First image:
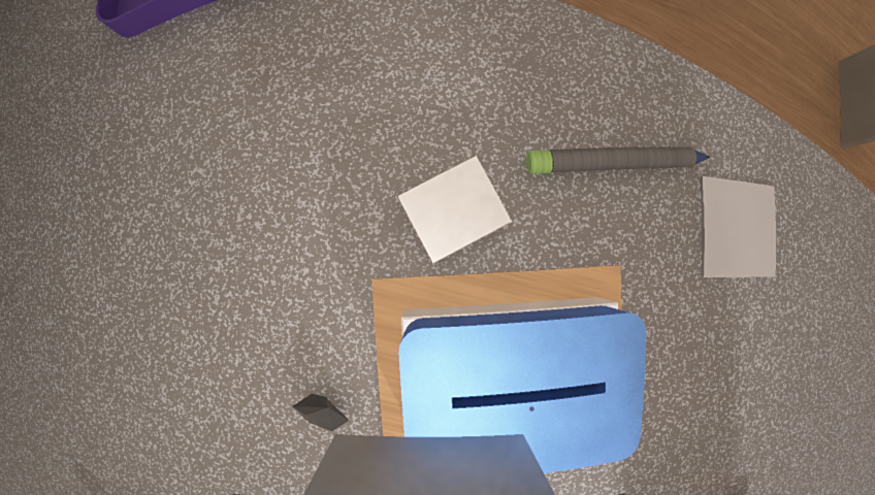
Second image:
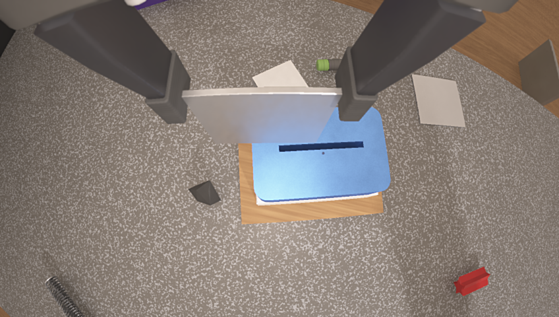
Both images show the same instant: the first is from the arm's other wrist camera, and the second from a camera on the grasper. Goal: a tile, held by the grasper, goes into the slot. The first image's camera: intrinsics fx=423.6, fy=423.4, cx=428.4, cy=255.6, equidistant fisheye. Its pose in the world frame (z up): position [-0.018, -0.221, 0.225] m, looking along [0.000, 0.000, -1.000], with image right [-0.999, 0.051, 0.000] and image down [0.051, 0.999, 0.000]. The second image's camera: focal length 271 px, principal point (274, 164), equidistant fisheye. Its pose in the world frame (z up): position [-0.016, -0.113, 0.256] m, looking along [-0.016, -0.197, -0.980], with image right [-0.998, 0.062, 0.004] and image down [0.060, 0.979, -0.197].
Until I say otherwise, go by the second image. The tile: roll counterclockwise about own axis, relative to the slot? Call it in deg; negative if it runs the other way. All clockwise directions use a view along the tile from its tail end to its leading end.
-3

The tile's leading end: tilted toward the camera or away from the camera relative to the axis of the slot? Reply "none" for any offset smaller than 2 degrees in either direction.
none

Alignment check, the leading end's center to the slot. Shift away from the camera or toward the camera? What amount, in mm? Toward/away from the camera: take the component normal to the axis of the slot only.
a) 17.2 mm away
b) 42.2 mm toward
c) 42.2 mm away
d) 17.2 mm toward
a

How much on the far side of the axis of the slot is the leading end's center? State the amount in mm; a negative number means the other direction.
-17.2

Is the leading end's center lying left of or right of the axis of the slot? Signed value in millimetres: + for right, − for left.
-37.7

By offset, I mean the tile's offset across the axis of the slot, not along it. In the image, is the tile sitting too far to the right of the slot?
No
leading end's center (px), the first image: (429, 440)
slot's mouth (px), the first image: (531, 396)
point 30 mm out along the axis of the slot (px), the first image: (552, 424)
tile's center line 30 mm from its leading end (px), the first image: (429, 486)
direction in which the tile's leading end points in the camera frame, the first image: [0.00, 0.00, 1.00]
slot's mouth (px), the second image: (322, 146)
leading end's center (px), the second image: (265, 140)
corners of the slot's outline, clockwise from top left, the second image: (278, 145), (363, 141), (363, 147), (279, 152)
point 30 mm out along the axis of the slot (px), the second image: (330, 134)
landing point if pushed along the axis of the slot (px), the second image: (266, 152)
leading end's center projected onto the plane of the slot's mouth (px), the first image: (429, 409)
